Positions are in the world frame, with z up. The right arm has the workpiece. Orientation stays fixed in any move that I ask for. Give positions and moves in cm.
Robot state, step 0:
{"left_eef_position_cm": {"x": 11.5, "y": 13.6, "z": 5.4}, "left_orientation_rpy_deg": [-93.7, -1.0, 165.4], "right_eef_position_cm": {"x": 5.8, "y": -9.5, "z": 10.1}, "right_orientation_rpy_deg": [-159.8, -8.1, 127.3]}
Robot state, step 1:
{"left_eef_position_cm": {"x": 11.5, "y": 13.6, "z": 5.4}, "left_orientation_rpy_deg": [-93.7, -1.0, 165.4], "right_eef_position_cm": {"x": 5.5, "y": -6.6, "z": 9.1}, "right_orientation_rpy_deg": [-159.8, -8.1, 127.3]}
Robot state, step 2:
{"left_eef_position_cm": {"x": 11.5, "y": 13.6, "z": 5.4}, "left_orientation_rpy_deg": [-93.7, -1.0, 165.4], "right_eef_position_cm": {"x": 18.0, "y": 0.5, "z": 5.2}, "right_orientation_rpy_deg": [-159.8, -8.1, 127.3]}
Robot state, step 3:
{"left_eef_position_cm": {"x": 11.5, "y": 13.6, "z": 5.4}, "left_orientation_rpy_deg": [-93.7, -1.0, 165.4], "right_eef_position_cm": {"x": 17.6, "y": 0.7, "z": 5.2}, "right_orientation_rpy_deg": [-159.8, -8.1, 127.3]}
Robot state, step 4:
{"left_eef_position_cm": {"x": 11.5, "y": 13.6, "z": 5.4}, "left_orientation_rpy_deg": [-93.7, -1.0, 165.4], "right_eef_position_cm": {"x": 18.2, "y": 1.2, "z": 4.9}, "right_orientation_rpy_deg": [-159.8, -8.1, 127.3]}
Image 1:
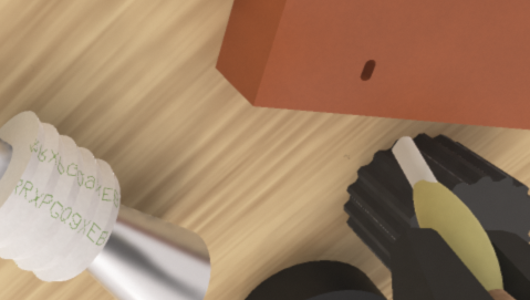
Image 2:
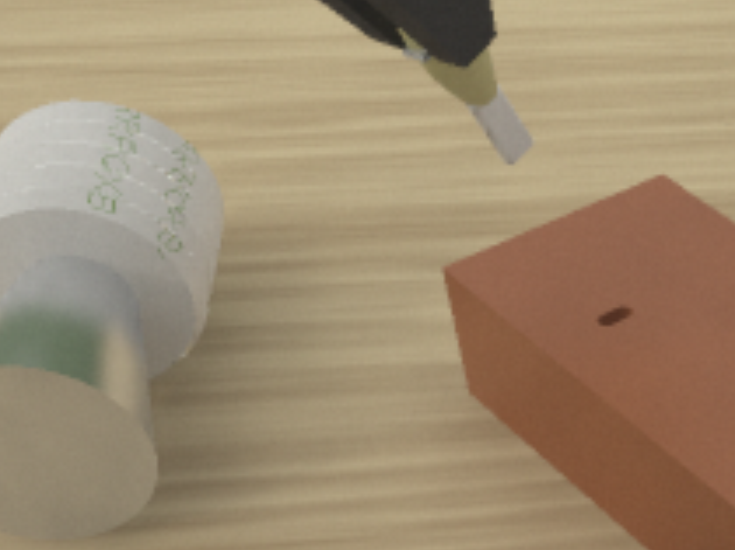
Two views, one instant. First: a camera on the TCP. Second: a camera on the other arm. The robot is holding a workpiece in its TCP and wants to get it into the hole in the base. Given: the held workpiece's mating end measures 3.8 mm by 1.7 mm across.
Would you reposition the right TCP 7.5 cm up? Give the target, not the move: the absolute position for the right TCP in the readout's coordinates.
{"x": 18.2, "y": 1.2, "z": 12.4}
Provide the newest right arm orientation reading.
[-159.8, -8.1, 127.3]
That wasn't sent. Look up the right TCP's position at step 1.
{"x": 5.5, "y": -6.6, "z": 9.1}
